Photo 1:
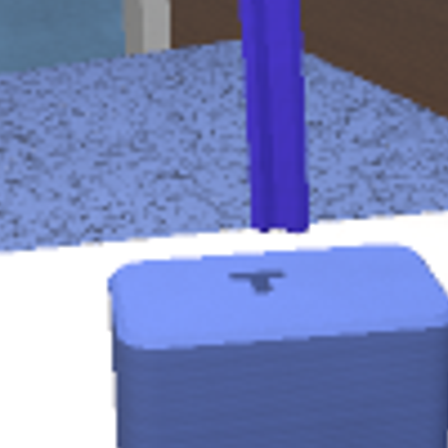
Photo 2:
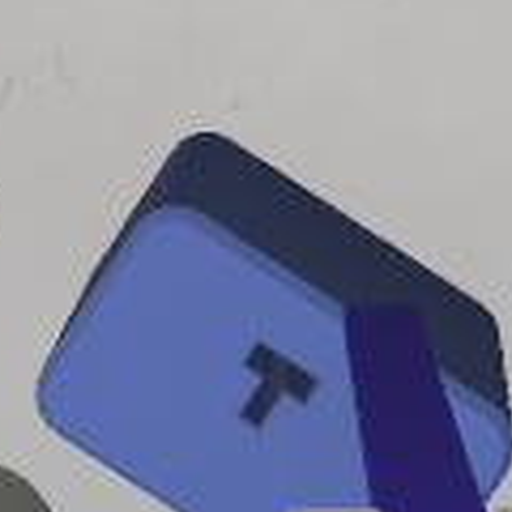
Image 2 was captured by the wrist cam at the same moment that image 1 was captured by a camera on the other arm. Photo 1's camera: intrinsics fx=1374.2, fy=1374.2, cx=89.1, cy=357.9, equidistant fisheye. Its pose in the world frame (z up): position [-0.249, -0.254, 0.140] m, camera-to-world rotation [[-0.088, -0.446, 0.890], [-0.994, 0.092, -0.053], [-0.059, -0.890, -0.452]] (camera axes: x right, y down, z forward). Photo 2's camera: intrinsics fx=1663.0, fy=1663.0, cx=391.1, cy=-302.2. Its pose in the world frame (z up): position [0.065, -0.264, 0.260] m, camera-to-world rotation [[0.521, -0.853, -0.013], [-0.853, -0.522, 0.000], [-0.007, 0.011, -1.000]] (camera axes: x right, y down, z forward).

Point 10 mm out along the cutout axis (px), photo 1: (259, 229)
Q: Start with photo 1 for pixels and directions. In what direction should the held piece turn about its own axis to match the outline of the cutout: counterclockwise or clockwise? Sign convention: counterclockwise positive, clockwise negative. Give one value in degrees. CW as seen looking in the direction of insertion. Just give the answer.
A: -33
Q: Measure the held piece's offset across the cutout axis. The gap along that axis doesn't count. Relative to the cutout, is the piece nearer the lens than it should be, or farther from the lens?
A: Farther
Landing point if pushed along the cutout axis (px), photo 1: (287, 246)
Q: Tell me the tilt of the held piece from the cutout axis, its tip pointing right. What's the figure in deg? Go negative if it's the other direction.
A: 2
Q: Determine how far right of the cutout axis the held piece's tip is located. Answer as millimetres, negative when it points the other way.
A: 5
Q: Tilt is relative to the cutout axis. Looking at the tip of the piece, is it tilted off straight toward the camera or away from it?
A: Toward
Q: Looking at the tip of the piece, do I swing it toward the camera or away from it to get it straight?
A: Away
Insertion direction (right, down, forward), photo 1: [0.06, 0.89, 0.45]
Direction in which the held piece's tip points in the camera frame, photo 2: [-0.07, 0.12, 0.99]
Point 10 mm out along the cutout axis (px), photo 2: (263, 426)
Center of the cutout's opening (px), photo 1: (260, 280)
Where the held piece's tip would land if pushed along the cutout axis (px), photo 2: (379, 331)
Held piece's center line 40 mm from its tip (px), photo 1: (277, 20)
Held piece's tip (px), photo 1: (287, 229)
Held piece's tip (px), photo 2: (379, 341)
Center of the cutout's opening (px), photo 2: (269, 392)
